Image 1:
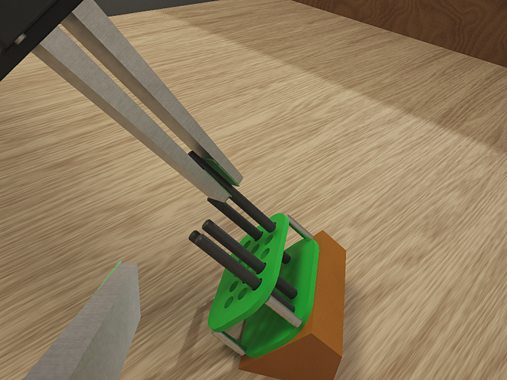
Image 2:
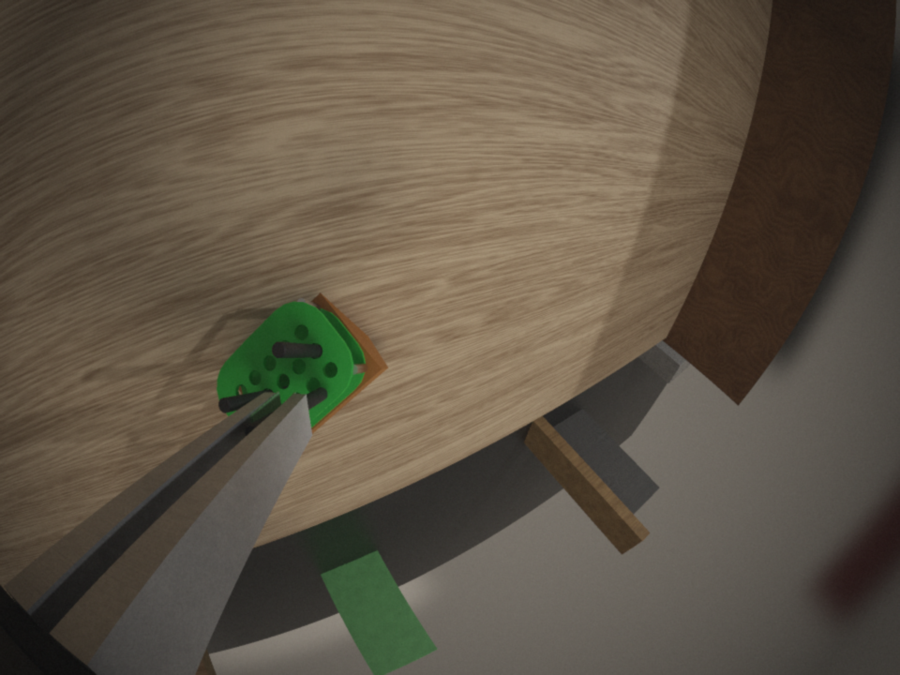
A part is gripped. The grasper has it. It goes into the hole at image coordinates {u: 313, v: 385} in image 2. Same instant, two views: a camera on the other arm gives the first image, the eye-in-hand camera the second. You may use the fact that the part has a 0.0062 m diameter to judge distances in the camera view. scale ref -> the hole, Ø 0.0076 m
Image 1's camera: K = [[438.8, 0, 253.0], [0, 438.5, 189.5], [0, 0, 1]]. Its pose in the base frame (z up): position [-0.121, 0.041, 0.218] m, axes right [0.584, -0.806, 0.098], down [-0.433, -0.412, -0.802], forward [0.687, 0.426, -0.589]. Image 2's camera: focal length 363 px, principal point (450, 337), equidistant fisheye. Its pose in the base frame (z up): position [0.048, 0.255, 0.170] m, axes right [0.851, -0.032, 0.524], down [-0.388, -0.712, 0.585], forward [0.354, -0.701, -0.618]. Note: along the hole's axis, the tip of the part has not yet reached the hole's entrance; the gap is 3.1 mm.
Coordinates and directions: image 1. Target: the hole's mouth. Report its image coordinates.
(268, 239)

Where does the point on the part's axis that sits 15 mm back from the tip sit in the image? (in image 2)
(309, 400)

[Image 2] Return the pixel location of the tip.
(321, 393)

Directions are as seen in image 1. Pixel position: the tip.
(272, 228)

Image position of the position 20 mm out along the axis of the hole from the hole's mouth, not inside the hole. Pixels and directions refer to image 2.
(295, 389)

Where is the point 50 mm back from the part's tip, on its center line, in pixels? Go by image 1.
(207, 171)

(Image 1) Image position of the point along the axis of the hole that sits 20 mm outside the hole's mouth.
(242, 218)

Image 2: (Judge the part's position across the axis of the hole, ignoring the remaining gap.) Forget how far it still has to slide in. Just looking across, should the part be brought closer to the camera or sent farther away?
farther away

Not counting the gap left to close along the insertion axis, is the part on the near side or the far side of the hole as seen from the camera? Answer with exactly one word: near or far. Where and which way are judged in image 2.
near

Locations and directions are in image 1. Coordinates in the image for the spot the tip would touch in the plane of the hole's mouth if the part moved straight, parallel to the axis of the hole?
(276, 232)

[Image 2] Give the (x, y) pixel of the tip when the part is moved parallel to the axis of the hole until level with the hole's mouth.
(324, 393)

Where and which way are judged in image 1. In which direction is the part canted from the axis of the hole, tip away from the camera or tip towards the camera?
Away
